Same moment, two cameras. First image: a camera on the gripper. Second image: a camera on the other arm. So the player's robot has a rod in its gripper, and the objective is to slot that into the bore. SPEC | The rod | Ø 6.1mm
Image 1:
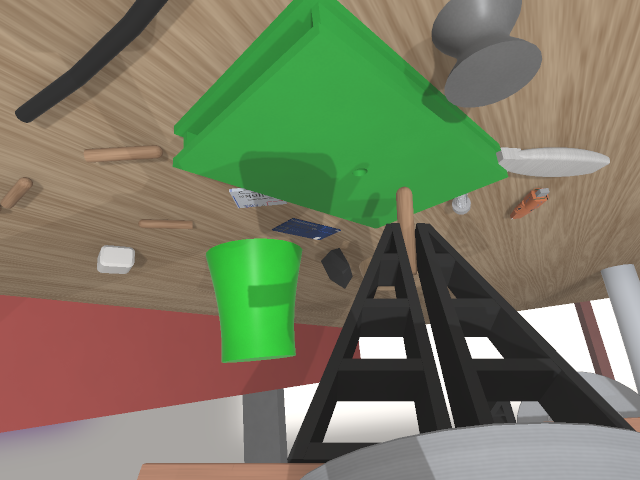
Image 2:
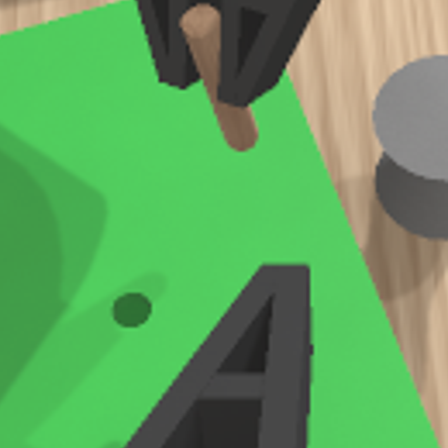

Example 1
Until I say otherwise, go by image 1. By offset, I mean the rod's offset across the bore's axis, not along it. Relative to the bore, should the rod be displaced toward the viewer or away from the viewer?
Away from the viewer

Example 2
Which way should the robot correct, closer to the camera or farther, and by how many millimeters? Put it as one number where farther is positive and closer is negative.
+26 mm

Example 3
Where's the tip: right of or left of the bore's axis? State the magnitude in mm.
Right, 17 mm

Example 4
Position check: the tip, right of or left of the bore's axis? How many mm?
Right, 17 mm

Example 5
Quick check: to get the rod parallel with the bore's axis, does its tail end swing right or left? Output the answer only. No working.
Right

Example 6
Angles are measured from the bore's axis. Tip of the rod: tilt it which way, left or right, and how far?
6° to the left

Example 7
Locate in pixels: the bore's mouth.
(359, 172)

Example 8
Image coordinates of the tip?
(403, 187)

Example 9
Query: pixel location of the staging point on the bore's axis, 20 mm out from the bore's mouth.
(365, 211)

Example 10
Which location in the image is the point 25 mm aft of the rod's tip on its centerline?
(407, 250)

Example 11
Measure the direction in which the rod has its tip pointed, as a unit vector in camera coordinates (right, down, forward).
[0.00, -0.96, 0.29]

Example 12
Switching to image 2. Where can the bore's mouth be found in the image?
(131, 309)

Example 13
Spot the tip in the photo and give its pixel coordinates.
(244, 143)

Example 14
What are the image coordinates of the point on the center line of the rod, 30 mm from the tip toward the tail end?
(206, 36)

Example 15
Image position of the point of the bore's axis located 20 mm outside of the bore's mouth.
(111, 258)

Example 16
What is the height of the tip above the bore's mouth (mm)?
23 mm

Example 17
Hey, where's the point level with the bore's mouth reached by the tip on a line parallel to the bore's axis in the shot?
(256, 210)

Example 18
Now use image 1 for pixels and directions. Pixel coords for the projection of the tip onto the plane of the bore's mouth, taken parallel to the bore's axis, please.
(394, 135)
